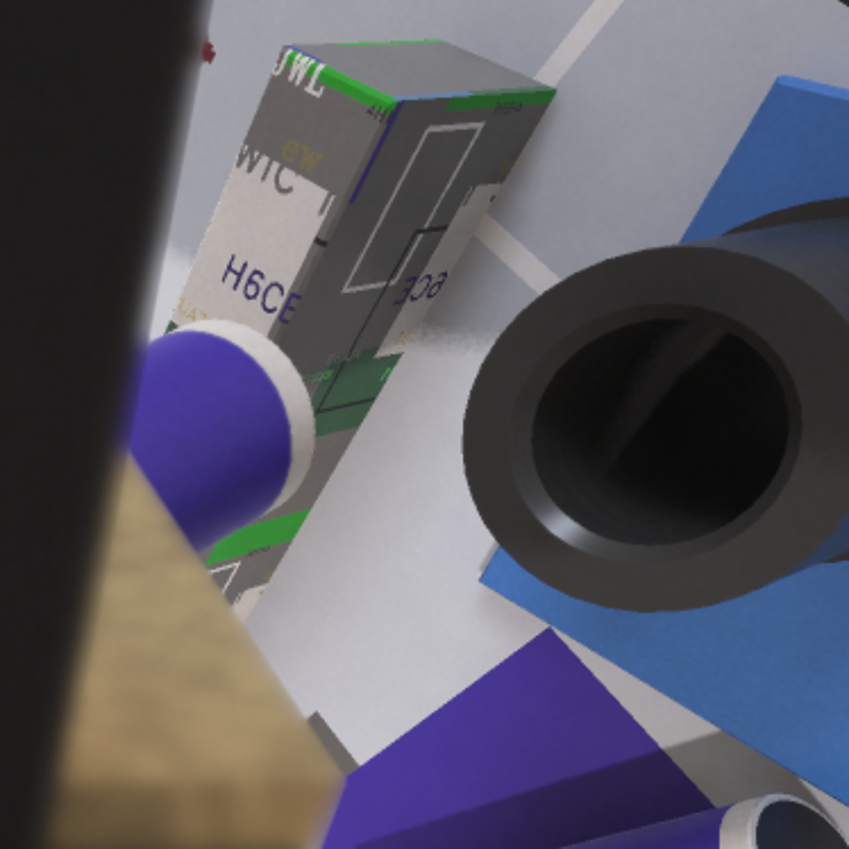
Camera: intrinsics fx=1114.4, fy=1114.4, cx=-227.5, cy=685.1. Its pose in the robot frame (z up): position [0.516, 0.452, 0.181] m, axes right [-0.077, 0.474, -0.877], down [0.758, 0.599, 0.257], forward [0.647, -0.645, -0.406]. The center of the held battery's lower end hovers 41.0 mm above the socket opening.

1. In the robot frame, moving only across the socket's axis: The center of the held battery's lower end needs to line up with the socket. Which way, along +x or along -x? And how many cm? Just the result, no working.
0.06 cm -x

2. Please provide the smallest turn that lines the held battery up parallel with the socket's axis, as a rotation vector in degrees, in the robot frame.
[8, -8, 0]

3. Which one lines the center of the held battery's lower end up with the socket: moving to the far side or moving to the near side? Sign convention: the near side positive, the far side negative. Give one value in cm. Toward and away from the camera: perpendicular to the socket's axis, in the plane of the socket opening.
1.57

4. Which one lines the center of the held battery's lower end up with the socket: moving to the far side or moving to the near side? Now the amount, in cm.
1.57 cm to the near side

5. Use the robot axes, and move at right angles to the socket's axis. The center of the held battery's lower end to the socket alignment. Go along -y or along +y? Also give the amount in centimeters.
2.01 cm +y

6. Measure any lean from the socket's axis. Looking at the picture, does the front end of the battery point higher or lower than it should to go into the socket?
higher

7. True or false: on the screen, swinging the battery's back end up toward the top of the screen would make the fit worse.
False

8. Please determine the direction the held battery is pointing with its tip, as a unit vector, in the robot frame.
[-0.13, -0.13, -0.98]

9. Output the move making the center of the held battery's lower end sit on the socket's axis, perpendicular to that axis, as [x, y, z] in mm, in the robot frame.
[-0.6, 20.1, 0.0]
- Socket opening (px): (640, 437)
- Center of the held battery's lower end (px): (223, 420)
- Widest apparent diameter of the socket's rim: 259 px
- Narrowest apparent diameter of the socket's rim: 225 px
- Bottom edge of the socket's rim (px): (661, 547)
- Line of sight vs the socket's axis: 27 degrees
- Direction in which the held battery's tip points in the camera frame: [0.81, -0.43, 0.40]
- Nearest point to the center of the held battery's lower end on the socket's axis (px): (387, 513)
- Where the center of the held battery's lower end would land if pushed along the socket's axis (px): (470, 364)
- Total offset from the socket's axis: 2.01 cm
